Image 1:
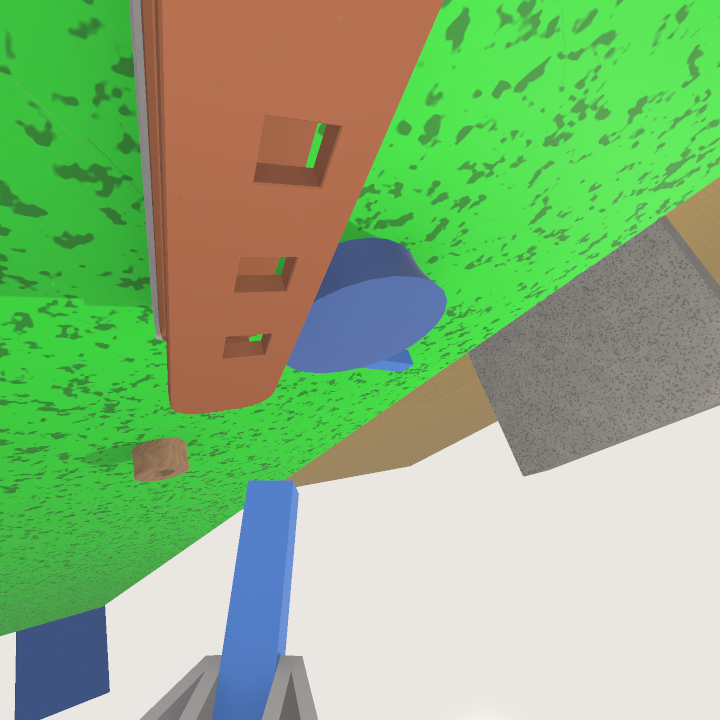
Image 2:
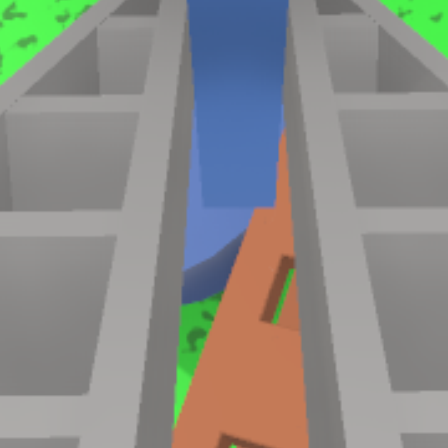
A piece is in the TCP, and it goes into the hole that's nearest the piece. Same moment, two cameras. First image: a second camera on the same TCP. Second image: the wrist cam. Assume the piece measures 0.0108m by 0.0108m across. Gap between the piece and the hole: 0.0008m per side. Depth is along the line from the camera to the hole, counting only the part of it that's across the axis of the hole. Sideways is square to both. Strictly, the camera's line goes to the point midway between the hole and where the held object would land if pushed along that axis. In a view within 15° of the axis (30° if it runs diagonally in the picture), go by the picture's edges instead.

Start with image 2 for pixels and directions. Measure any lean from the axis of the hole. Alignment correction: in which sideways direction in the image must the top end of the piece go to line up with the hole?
Left

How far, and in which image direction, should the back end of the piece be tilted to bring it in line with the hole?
11° to the left

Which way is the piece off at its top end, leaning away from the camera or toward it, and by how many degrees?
Toward the camera, 16°

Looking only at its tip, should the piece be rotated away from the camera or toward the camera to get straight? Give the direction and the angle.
Toward the camera, 16°

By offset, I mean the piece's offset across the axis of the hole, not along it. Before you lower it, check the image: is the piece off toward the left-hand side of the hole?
No

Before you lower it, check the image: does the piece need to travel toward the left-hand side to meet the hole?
Yes

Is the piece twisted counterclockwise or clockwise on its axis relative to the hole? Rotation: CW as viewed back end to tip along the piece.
counterclockwise

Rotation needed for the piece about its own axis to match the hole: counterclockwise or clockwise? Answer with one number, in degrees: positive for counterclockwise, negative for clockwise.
-20

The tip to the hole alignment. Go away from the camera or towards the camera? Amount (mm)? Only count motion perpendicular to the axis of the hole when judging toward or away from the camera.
towards, 0.2 mm

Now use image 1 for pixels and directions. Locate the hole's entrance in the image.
x=246, y=347

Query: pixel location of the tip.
x=274, y=487

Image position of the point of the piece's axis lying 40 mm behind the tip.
x=251, y=689

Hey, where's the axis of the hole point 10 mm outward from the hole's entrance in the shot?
x=253, y=378

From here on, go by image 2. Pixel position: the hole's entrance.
x=303, y=294

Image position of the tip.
x=238, y=173

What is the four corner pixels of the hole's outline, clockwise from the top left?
x=282, y=254, x=345, y=268, x=325, y=335, x=260, y=319

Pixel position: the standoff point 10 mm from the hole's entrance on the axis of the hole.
x=287, y=267

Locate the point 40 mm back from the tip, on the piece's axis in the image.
x=238, y=45

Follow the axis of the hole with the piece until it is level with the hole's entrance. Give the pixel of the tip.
x=306, y=290

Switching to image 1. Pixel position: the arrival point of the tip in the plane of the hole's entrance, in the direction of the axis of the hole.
x=244, y=348
